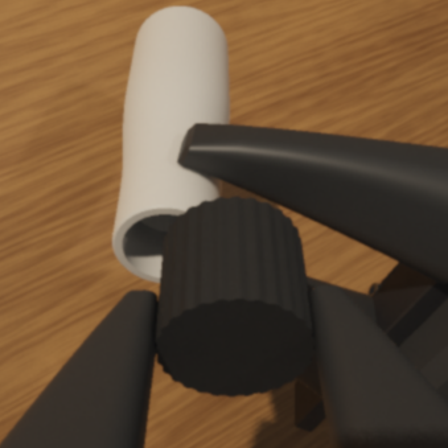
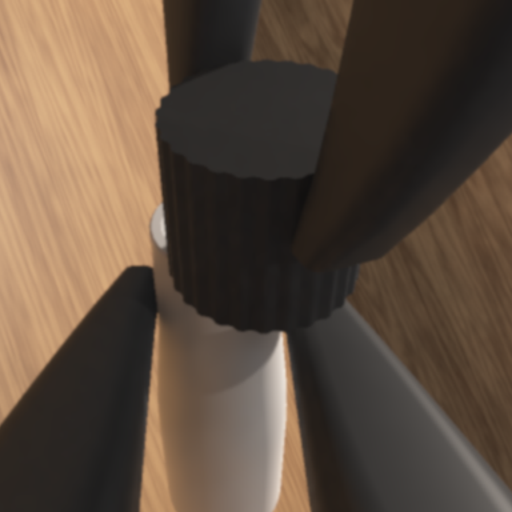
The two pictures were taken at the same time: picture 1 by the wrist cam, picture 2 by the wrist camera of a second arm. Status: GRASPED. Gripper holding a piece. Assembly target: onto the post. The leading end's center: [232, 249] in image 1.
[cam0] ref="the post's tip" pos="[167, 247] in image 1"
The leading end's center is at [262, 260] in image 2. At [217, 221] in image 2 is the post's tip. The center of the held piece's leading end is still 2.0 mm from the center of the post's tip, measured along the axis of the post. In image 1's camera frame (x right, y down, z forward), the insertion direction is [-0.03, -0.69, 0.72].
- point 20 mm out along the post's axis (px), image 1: [161, 325]
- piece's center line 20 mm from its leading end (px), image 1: [234, 329]
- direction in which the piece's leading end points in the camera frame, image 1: [-0.03, -0.69, 0.72]
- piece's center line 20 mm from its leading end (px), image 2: [266, 145]
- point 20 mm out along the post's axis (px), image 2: [214, 113]
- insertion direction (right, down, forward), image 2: [0.02, 0.76, 0.65]
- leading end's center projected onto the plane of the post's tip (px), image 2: [262, 270]
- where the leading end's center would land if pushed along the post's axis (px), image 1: [232, 242]
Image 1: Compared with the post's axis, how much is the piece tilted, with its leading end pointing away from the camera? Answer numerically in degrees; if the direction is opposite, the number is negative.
0
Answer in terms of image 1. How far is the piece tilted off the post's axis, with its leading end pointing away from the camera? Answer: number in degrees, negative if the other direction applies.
0
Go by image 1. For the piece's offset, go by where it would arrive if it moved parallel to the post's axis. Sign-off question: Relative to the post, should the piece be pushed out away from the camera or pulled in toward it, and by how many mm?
Out away from the camera, 1.8 mm
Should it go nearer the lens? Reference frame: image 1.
No
